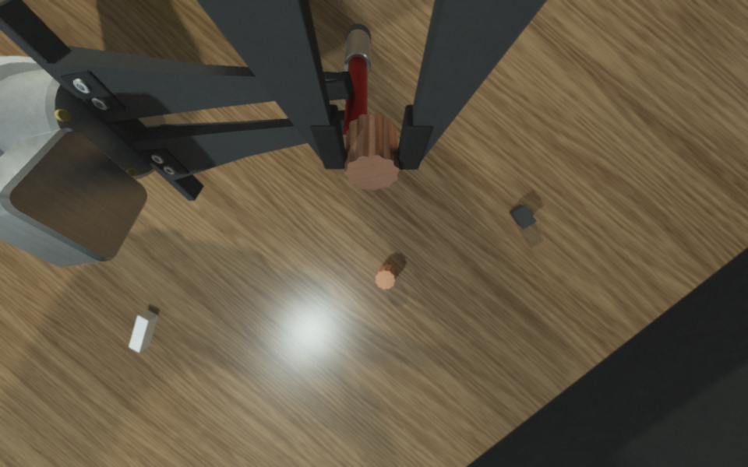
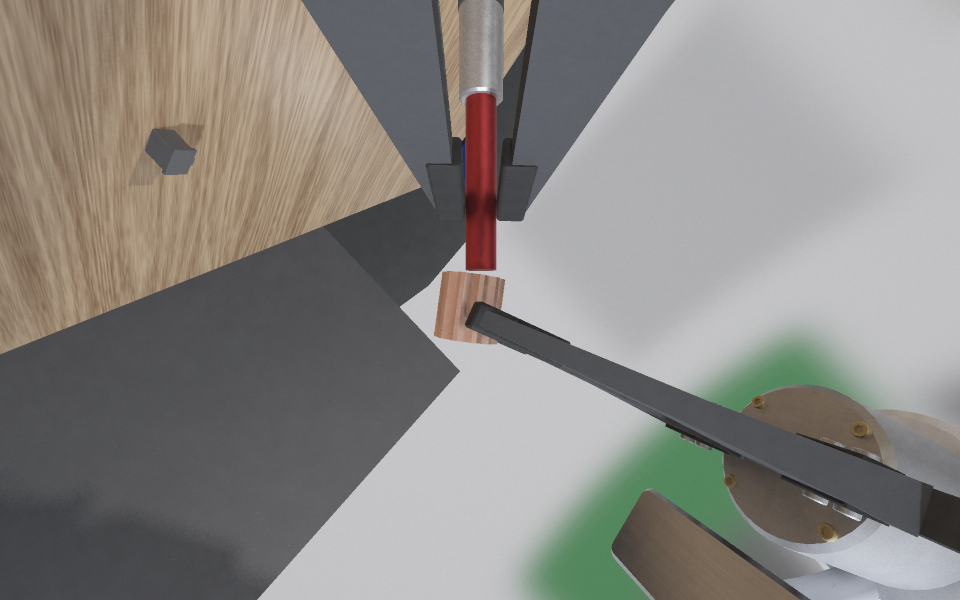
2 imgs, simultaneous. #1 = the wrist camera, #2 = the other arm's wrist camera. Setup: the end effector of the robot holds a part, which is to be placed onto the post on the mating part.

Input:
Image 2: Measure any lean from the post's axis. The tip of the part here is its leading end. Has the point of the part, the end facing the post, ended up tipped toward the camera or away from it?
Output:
Away from it
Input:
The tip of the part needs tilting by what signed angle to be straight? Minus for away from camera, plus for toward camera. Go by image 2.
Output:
+2°
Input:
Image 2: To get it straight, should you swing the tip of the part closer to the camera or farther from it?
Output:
closer
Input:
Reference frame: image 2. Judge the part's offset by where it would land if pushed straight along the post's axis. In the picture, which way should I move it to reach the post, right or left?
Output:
right
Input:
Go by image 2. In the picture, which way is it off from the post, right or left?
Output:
left
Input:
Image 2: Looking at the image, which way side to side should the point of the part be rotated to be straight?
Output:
Left
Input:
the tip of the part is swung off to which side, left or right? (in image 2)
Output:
right
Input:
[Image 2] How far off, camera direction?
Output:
5.4 mm too far from the camera.
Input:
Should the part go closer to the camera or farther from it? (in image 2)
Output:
Closer
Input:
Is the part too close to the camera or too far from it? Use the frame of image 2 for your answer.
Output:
Too far
